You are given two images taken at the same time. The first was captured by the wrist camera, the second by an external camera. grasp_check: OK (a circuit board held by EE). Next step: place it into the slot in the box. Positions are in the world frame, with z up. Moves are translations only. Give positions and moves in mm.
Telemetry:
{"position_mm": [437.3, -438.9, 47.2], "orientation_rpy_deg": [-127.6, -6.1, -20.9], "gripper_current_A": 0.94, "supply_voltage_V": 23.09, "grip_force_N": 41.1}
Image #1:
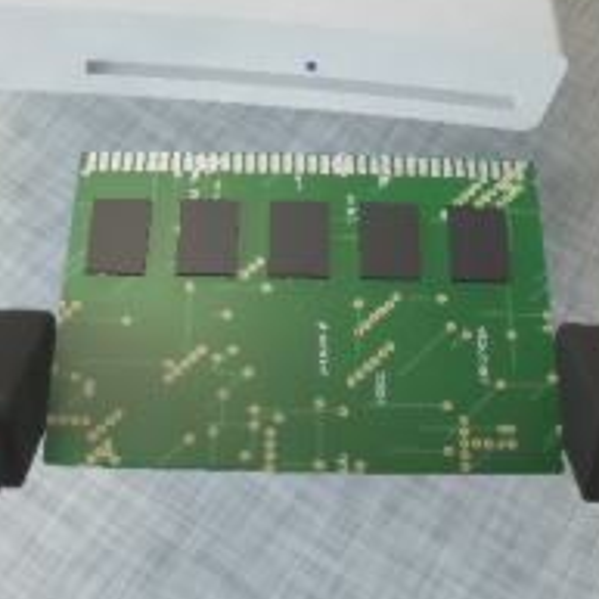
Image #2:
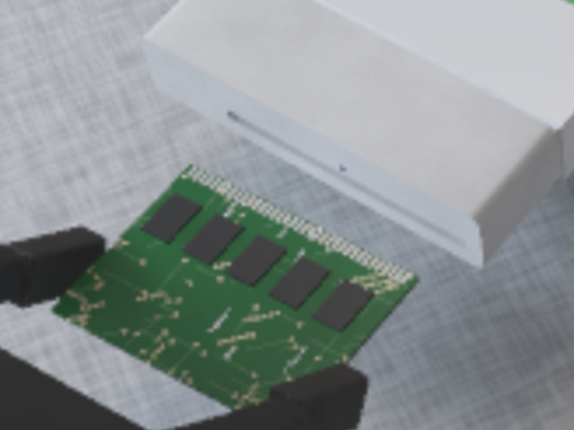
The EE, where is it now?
[437.3, -438.9, 47.2]
